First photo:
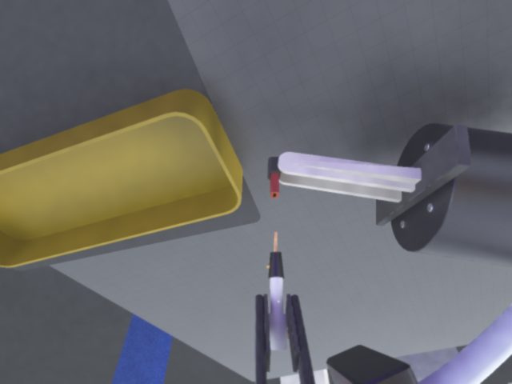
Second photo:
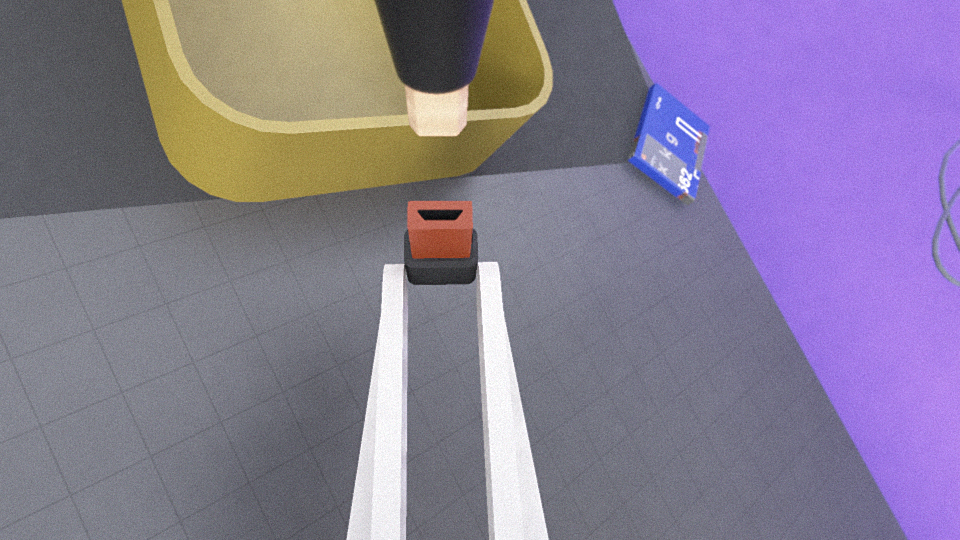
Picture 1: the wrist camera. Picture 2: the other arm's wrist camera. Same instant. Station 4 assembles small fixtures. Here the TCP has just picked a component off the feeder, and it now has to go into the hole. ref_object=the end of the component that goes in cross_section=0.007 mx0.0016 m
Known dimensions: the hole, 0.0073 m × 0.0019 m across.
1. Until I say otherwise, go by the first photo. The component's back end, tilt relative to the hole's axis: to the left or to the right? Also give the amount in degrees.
0°

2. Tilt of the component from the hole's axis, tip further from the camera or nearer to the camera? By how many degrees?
0°

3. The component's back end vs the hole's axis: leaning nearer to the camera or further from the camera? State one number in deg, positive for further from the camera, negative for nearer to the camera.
0

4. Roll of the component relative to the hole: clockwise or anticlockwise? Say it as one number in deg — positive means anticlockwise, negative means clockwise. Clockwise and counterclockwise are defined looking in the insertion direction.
0
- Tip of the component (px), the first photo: [275, 233]
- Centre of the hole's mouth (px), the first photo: [274, 195]
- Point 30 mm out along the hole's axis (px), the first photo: [275, 242]
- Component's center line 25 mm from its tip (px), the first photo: [276, 276]
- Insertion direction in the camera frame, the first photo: [0.01, -0.93, 0.37]
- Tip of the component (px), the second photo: [437, 130]
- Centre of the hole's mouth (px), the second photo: [440, 214]
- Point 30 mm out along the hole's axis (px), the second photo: [437, 101]
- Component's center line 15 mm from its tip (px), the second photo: [435, 46]
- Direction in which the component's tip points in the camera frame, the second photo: [-0.04, 0.35, 0.94]
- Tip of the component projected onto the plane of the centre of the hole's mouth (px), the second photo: [440, 214]
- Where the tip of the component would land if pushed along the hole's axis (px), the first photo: [274, 195]

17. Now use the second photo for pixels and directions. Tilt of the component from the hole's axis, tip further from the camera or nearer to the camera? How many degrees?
0°
